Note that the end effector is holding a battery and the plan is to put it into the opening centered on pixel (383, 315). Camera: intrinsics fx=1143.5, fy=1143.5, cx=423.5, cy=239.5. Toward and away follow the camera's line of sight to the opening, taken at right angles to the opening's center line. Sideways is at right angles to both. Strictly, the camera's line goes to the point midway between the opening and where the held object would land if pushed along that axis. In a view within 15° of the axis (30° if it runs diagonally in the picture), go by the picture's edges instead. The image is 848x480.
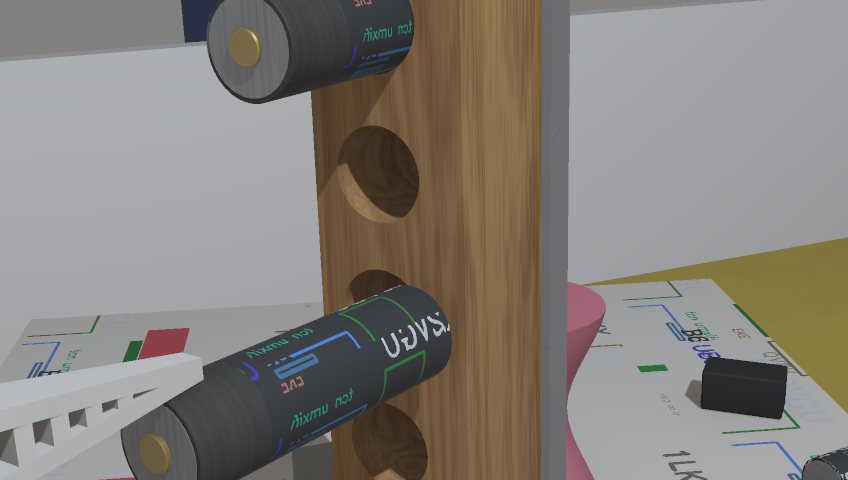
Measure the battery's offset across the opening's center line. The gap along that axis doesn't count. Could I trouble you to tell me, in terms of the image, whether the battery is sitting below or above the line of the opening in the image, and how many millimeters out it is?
Below, 6 mm
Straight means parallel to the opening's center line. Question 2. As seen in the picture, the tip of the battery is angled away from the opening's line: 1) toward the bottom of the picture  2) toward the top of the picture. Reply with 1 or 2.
1
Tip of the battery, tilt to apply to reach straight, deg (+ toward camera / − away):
-3°
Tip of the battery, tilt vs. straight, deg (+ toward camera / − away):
3°
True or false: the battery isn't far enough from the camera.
True
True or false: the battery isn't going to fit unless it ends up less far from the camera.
False
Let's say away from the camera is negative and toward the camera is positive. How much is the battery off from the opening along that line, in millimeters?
+10 mm
